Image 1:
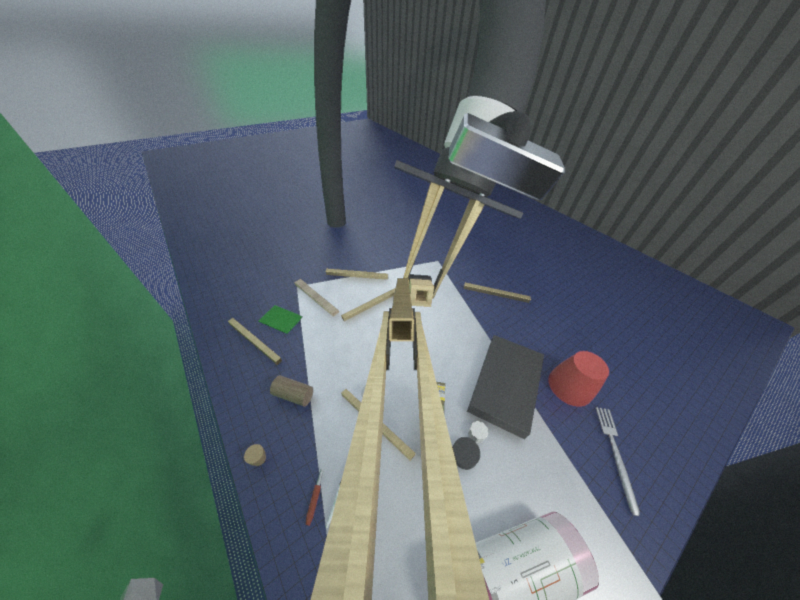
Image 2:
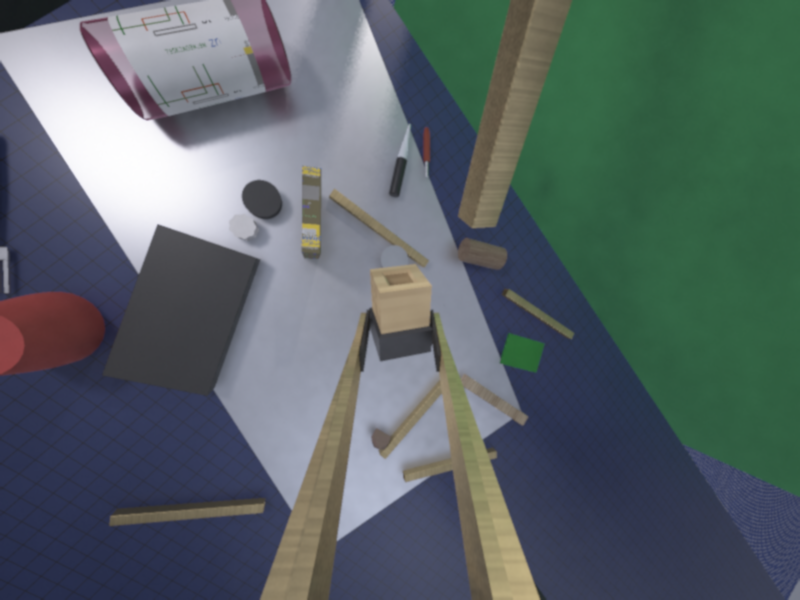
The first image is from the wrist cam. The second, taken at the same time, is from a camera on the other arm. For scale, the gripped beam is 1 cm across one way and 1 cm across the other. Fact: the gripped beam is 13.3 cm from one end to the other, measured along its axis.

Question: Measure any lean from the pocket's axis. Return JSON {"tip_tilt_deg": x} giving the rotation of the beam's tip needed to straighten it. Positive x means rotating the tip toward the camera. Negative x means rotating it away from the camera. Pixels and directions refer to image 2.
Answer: {"tip_tilt_deg": 6}
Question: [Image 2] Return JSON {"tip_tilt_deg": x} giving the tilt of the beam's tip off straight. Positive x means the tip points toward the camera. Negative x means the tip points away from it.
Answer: {"tip_tilt_deg": -6}
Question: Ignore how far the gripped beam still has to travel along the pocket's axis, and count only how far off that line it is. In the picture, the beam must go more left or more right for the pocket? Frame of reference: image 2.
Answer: More left
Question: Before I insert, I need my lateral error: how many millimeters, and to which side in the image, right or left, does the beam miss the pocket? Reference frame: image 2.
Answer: 28 mm, right
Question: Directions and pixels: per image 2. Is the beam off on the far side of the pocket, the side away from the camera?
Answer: No
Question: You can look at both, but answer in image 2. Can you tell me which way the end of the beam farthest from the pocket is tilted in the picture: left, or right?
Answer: Right
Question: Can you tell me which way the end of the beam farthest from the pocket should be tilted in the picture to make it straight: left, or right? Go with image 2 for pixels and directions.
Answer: Left
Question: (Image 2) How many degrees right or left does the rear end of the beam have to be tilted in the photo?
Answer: 7° left.
